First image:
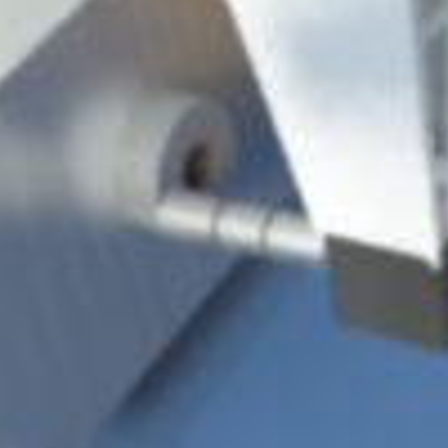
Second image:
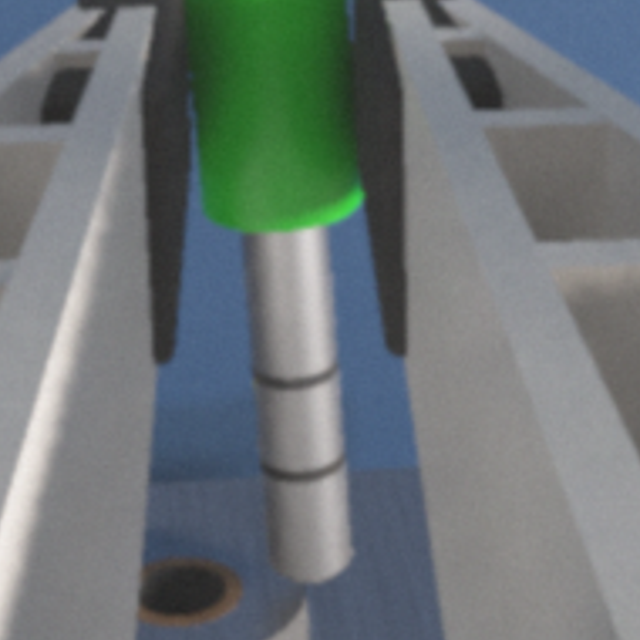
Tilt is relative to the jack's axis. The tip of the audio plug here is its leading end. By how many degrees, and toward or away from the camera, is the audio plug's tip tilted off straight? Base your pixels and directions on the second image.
2 degrees, away from the camera.
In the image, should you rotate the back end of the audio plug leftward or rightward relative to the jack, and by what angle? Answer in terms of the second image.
Rightward, 3°
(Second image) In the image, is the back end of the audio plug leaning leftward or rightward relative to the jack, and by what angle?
Leftward, 3°
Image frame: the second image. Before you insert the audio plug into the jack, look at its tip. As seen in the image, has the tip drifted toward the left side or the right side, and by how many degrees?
The right side, 3 degrees
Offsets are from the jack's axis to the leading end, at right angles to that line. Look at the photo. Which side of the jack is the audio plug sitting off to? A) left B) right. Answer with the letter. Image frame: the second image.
B
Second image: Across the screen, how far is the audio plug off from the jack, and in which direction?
10 mm to the right
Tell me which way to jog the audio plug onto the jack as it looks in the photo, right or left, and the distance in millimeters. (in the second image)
Left, 10 millimeters
